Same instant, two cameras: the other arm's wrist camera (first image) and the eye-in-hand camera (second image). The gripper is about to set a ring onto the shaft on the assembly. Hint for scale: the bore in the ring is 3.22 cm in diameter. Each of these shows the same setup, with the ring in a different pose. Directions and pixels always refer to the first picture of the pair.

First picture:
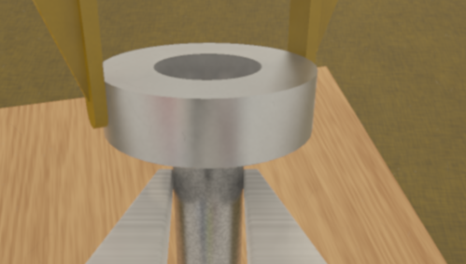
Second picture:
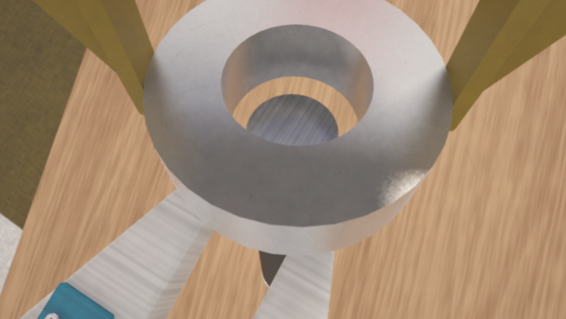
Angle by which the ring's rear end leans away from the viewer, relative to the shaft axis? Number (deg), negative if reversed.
0
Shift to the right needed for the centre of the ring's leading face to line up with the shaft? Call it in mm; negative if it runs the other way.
0

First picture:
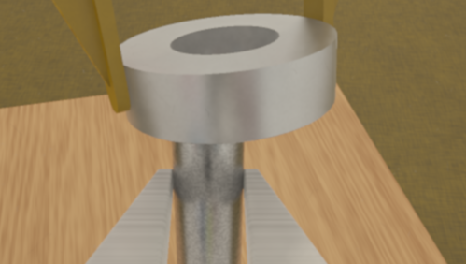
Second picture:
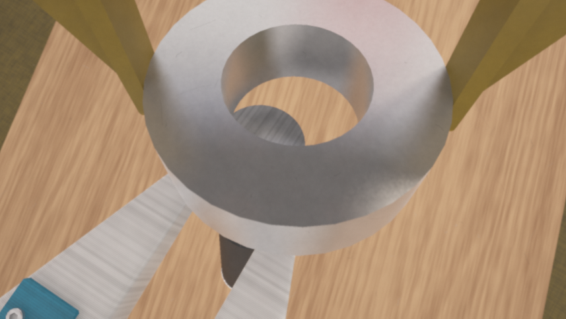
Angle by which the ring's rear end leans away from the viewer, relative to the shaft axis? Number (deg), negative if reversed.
-3
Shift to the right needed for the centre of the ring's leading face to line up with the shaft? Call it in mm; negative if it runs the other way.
-7

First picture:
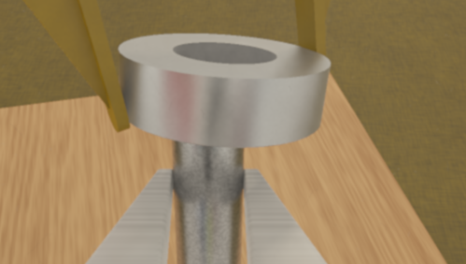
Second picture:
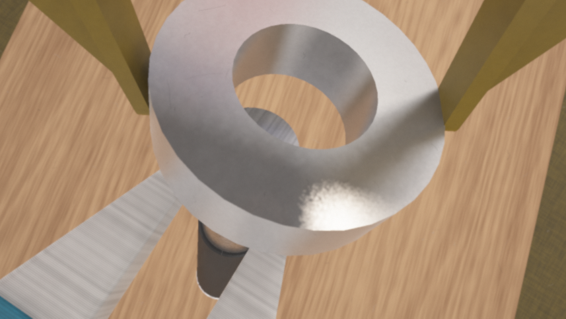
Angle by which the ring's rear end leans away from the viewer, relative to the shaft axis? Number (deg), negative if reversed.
1
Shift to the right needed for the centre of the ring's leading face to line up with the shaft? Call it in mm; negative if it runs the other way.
-4

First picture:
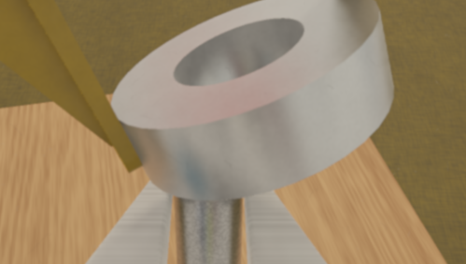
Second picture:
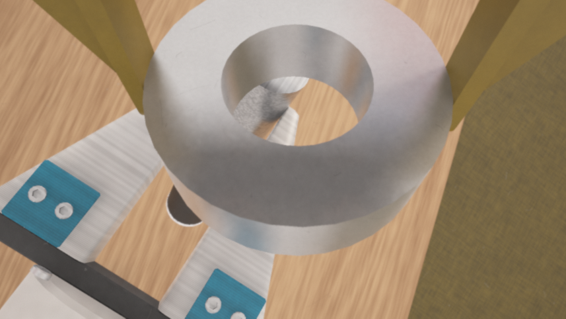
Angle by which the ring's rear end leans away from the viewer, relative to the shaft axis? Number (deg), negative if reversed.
-9
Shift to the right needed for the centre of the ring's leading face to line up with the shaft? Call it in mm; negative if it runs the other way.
-15

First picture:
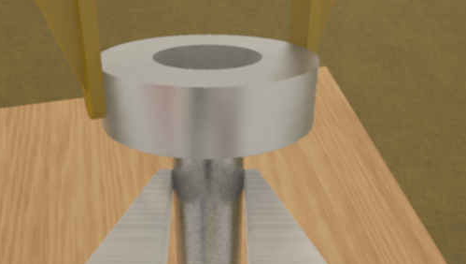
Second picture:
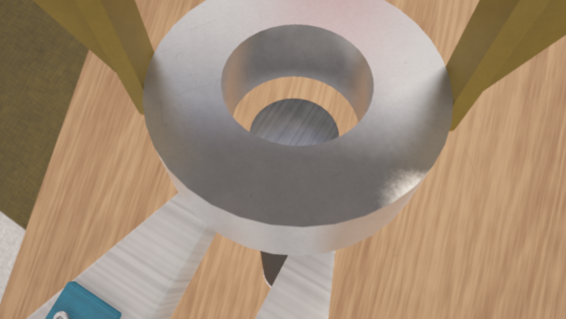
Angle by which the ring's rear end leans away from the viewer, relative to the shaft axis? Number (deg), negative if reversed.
0
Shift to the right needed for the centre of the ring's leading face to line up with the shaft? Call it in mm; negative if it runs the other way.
0
